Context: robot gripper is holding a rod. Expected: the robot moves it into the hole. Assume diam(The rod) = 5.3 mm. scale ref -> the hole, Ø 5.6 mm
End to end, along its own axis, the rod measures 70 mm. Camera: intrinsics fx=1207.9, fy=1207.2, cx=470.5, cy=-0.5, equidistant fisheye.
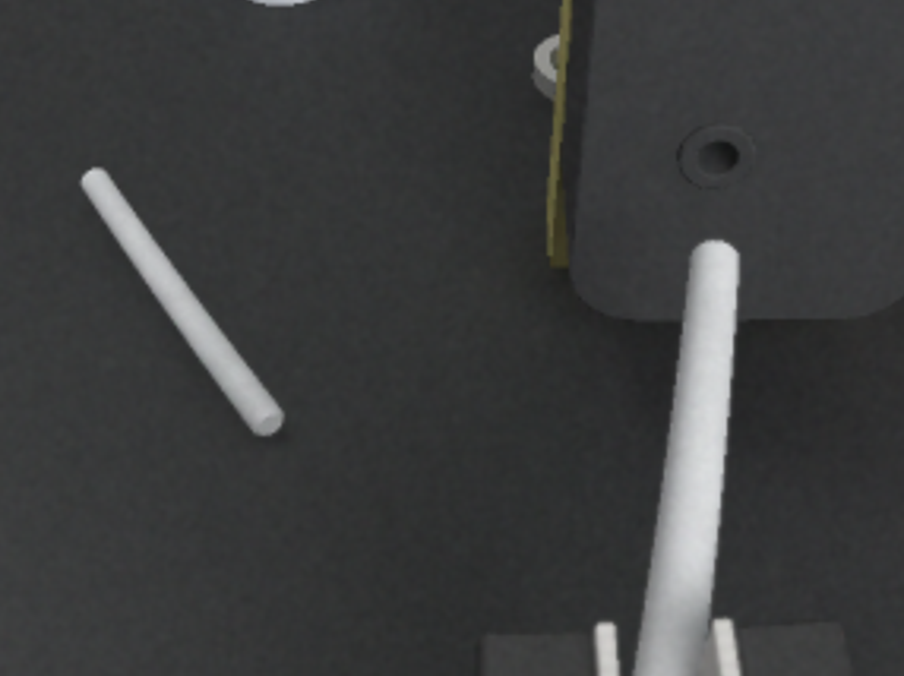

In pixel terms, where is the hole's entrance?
[717, 159]
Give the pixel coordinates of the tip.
[715, 256]
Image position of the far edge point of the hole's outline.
[721, 175]
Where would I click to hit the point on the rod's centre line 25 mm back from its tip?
[699, 418]
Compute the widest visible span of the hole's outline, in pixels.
42
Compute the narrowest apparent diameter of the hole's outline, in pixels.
33
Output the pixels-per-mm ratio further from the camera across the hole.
6.0
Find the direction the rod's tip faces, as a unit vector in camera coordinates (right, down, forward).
[0.22, -0.44, 0.87]
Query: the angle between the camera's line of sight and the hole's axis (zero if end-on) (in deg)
37.8
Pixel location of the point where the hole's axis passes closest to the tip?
[750, 294]
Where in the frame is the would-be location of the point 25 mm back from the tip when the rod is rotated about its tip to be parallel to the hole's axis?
[750, 426]
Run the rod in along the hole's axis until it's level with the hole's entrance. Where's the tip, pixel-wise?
[685, 122]
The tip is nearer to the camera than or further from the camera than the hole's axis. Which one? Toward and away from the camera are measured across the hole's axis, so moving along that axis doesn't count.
Nearer
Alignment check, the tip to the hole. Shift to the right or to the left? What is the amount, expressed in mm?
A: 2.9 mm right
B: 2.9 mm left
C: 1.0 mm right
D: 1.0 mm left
A
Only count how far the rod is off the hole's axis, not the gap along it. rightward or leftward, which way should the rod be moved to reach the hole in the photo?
rightward
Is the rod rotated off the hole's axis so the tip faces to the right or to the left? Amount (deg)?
10.3 degrees right
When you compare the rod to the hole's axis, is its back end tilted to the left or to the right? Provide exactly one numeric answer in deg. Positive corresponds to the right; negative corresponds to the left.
-10.3
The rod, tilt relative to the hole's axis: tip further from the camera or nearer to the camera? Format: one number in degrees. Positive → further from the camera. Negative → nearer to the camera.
5.2
